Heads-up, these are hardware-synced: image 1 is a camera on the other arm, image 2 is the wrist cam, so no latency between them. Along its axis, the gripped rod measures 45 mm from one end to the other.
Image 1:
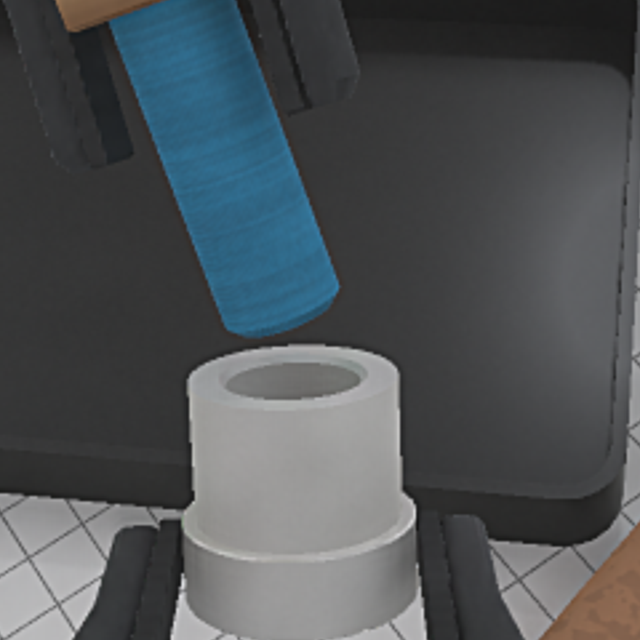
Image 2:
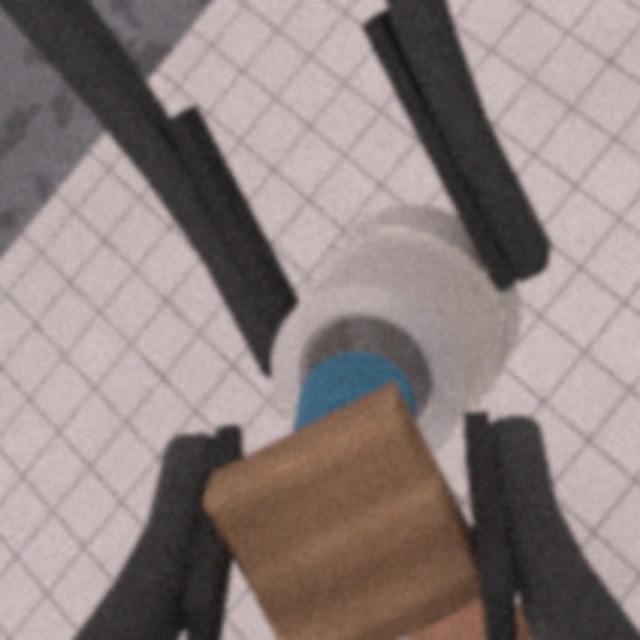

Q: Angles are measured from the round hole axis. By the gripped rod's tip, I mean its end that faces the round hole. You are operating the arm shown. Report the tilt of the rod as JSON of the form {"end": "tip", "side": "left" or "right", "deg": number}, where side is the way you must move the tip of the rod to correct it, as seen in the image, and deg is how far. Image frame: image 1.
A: {"end": "tip", "side": "left", "deg": 17.4}
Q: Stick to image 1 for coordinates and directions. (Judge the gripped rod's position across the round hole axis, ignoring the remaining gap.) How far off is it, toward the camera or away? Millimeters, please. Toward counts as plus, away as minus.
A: -0.6 mm
